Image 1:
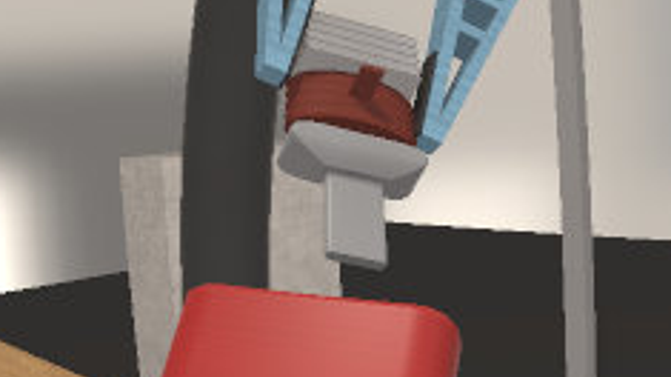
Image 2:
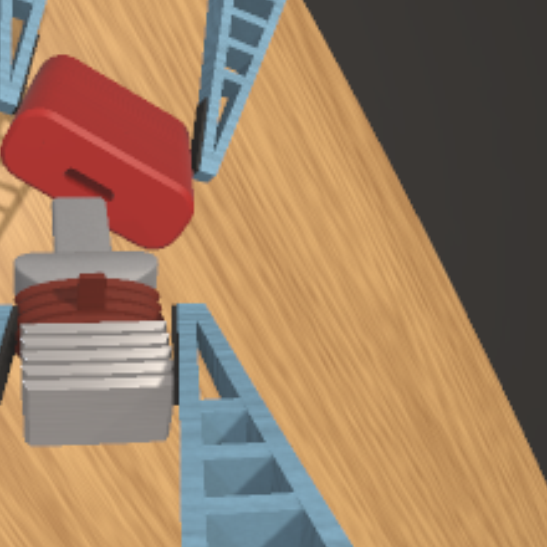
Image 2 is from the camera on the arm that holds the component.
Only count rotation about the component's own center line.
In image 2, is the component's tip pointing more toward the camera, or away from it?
Away

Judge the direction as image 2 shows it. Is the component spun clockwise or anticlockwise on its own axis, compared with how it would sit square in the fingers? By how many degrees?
7° clockwise

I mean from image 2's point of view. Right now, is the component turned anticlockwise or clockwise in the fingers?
Clockwise
